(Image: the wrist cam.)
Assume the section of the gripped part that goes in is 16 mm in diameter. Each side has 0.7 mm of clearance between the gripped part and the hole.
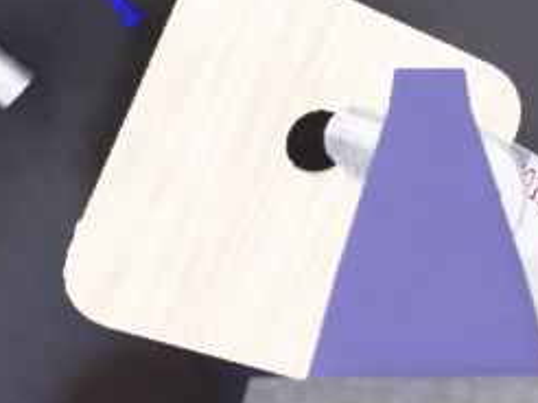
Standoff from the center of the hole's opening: 8.5 mm
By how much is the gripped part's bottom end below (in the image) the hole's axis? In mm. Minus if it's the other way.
-3.4
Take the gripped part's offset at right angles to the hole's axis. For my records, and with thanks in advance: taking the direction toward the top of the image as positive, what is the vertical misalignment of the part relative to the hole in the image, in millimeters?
+3.4 mm
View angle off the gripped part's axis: 15°
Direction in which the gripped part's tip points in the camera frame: [-0.31, -0.11, 0.95]
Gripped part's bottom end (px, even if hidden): (355, 137)
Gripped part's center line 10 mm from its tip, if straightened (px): (365, 148)
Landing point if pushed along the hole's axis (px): (347, 128)
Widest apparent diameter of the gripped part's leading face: 59 px
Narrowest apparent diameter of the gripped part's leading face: 57 px
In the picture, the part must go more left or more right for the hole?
More left
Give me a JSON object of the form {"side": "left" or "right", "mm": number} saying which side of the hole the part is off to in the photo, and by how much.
{"side": "right", "mm": 7.2}
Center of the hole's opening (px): (320, 143)
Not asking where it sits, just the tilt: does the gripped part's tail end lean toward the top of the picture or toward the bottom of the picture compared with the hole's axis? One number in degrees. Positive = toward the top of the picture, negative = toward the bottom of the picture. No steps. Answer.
7
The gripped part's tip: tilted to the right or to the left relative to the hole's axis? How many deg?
0°
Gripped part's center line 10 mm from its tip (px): (365, 142)
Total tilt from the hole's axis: 7°
